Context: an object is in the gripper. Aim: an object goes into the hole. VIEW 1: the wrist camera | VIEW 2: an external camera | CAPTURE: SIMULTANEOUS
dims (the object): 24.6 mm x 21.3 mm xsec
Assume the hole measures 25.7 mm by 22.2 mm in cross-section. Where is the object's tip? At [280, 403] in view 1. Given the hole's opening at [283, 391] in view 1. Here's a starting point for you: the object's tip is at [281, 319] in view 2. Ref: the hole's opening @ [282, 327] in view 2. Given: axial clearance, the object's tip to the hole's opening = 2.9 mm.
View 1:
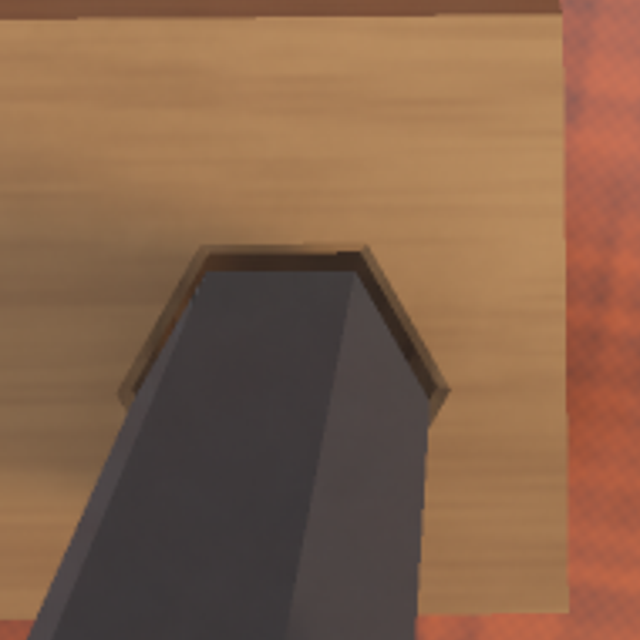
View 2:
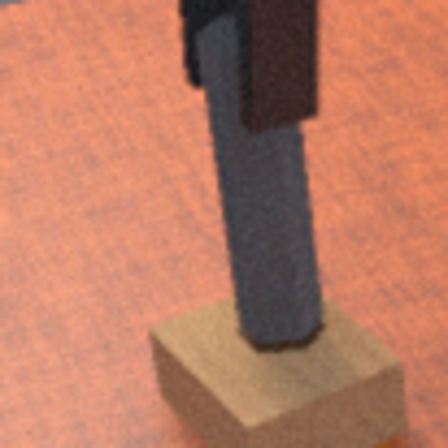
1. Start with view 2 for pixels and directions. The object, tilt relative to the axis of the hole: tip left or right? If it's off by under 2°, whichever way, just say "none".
none
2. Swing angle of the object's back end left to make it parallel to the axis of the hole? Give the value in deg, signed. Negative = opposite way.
0
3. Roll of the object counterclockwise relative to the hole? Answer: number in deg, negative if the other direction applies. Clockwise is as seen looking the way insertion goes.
0
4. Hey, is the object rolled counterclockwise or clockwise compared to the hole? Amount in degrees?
0°
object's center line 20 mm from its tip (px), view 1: [255, 500]
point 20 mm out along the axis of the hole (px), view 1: [260, 485]
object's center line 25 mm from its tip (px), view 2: [271, 246]
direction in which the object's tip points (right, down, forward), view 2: [0.04, 0.79, 0.61]
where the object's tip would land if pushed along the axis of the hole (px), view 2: [282, 327]
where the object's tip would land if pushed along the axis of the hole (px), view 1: [283, 391]
